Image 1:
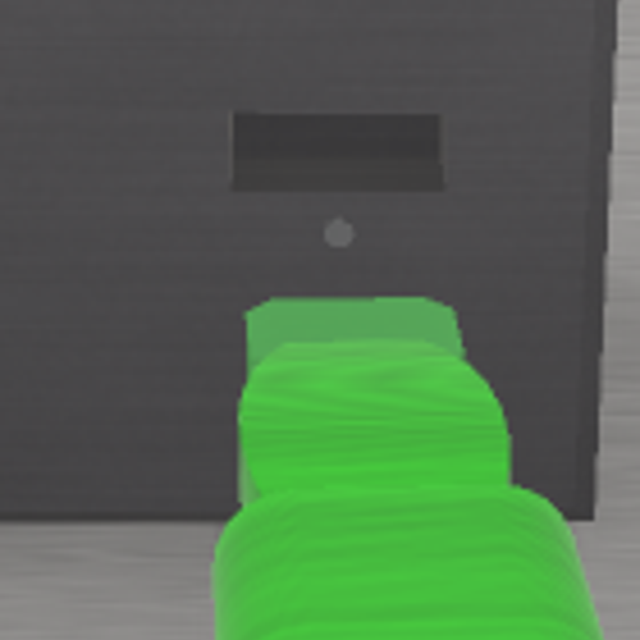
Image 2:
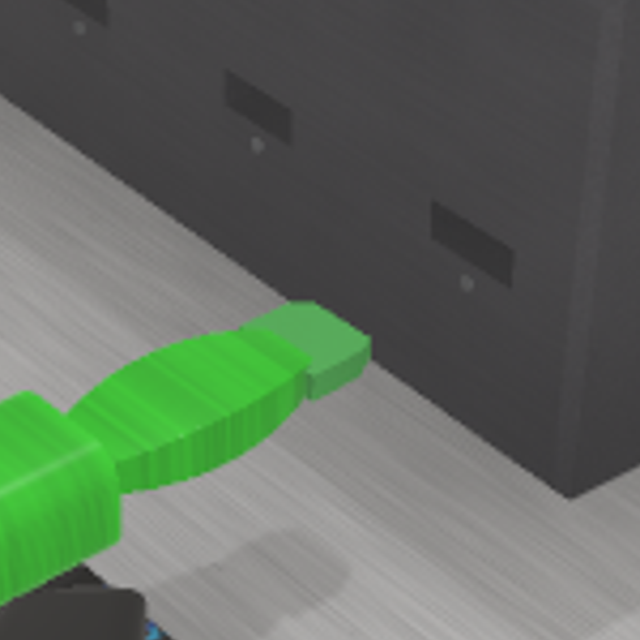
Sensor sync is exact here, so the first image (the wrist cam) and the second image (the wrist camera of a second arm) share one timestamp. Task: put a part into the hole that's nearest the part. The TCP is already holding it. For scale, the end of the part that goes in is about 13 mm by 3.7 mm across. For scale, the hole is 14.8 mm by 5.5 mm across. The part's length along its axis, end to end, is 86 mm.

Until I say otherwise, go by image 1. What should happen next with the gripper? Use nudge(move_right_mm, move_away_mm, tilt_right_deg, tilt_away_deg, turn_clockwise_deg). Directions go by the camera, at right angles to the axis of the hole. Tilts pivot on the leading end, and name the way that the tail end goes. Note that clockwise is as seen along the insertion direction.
nudge(-0.2, -4.1, -3, 0, 0)
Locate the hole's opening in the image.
(338, 153)
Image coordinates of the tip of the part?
(346, 319)
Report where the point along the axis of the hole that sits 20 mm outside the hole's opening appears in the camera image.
(341, 255)
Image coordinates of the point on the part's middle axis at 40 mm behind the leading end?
(394, 606)
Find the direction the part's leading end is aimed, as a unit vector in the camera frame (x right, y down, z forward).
[-0.10, -0.57, 0.82]
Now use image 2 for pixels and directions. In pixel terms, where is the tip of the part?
(342, 330)
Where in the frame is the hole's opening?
(471, 243)
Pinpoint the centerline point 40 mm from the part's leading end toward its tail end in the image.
(72, 465)
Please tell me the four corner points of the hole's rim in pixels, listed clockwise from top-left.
(432, 198), (514, 250), (511, 289), (429, 236)
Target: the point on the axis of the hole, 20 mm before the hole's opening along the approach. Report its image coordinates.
(343, 299)
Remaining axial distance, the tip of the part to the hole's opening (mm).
20 mm
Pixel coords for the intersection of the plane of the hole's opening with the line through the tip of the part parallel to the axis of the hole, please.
(470, 273)
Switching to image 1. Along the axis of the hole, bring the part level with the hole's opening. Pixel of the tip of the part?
(343, 211)
